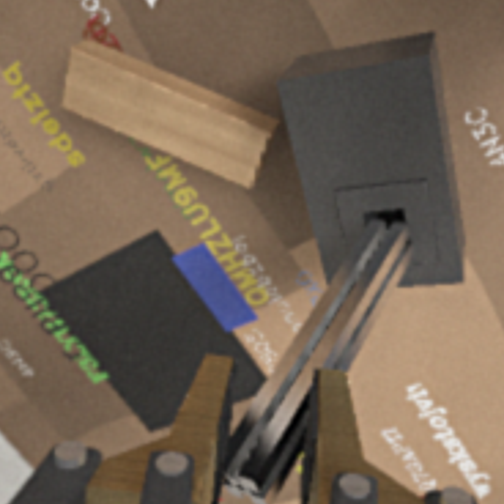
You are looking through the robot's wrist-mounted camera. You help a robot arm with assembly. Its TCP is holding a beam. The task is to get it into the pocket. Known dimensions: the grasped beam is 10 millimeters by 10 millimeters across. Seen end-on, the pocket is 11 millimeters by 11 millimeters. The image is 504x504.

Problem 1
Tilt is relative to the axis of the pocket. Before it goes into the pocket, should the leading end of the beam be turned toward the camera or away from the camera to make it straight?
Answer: away

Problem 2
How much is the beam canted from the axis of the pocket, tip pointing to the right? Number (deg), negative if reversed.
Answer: 14

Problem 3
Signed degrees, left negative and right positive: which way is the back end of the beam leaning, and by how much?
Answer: -14°

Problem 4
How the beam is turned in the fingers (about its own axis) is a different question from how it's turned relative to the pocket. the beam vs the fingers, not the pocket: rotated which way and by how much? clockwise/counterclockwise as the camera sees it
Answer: counterclockwise, 24°

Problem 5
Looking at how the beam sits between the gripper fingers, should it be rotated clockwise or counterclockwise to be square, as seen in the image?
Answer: Clockwise
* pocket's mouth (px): (386, 228)
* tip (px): (392, 236)
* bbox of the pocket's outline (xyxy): [362, 208, 410, 248]
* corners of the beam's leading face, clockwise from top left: (371, 219), (406, 224), (414, 253), (379, 248)
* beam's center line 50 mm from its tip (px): (300, 389)
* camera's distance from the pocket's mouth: 17.9 cm
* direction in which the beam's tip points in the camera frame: [0.49, -0.62, 0.61]
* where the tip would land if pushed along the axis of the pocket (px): (394, 230)
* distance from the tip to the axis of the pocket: 2.1 mm
